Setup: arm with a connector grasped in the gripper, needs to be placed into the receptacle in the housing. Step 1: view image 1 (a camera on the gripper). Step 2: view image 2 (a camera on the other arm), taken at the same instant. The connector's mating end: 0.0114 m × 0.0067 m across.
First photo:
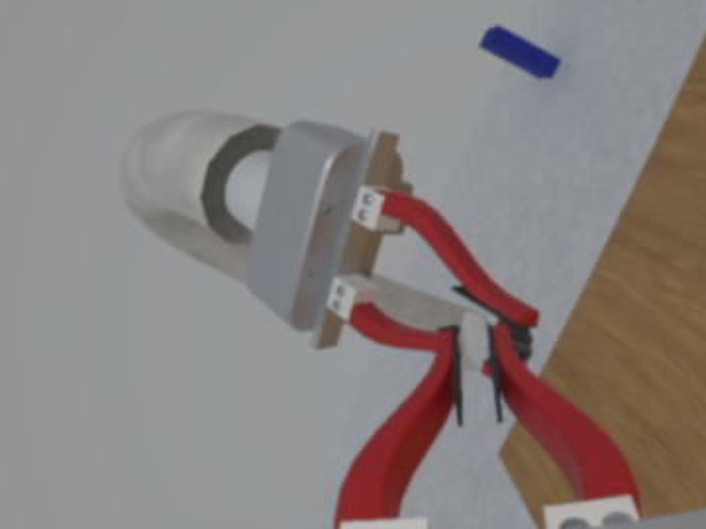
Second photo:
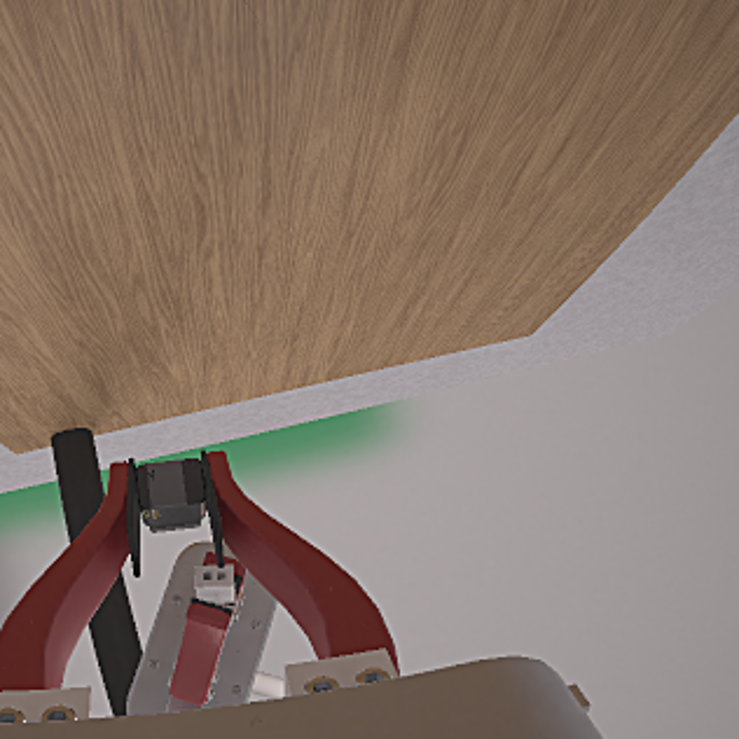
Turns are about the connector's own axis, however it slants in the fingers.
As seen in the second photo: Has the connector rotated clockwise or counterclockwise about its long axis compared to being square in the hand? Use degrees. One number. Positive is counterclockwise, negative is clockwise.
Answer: 19
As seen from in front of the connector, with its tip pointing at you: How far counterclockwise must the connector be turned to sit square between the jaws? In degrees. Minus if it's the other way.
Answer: -19
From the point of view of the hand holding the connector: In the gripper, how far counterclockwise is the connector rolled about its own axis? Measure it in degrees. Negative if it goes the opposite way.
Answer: -19
